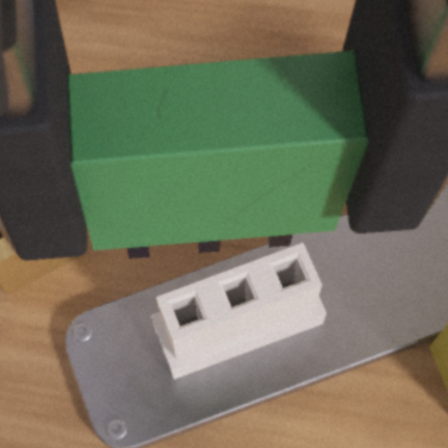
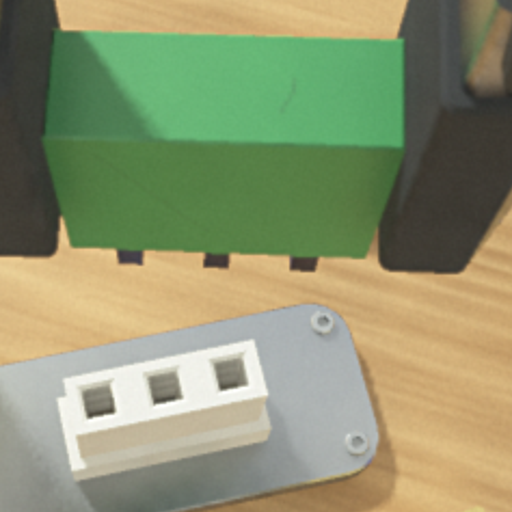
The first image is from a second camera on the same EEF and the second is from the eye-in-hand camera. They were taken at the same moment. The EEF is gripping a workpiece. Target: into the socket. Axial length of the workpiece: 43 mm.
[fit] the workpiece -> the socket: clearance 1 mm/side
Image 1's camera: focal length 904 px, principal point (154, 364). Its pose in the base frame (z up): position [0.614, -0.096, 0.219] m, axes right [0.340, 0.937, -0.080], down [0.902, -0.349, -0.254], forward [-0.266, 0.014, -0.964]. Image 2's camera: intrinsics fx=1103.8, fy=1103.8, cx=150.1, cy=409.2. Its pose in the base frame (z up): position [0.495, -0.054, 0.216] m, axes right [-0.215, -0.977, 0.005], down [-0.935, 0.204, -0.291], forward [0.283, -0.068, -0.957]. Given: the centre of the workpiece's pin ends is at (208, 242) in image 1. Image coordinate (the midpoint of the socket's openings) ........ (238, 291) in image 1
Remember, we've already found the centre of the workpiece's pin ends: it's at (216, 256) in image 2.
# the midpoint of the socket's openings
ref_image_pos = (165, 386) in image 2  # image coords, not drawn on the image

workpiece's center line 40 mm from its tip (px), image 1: (214, 117)
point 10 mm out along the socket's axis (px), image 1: (239, 275)
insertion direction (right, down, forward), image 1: [0.08, 0.25, 0.96]
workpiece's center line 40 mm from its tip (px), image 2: (224, 101)
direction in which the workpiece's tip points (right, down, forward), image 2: [0.04, 0.28, 0.96]
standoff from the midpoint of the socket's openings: 42.8 mm
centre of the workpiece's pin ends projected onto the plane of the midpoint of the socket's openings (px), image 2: (201, 358)
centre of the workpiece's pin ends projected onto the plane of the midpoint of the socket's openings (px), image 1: (212, 318)
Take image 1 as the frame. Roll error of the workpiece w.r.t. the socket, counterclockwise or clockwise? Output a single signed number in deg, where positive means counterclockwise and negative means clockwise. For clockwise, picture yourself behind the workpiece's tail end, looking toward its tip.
-16
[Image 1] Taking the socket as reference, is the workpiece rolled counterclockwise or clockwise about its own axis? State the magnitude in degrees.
clockwise, 16 deg
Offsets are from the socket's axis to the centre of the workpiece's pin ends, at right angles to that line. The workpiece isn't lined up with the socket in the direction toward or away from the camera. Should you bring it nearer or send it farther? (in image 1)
Farther
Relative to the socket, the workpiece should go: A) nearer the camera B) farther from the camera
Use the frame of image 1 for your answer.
B
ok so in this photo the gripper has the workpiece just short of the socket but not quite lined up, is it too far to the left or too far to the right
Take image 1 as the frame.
too far to the left
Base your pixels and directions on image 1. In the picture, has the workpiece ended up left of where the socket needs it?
Yes
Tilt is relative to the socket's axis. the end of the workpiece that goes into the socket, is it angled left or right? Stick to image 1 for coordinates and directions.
left
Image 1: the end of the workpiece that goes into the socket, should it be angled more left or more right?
right
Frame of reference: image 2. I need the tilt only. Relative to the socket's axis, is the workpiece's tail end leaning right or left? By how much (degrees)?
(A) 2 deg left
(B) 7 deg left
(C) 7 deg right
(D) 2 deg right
A
